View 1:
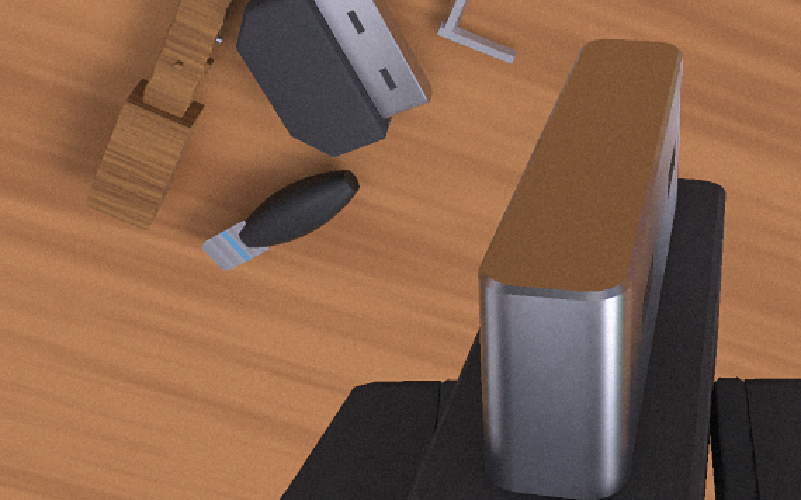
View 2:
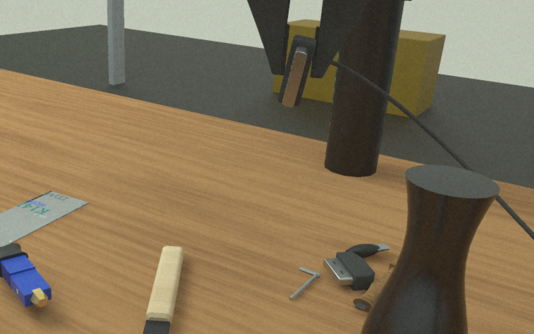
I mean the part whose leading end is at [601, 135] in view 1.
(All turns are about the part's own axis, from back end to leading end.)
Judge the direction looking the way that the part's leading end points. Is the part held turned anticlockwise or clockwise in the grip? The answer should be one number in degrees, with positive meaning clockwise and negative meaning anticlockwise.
-8.7
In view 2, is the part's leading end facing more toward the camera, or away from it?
Toward
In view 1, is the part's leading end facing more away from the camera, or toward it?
Toward
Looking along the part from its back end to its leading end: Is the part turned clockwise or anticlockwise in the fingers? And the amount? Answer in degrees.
Anticlockwise, 8.7°
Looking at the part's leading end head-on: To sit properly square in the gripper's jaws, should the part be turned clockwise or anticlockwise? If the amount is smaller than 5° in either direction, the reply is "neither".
Anticlockwise
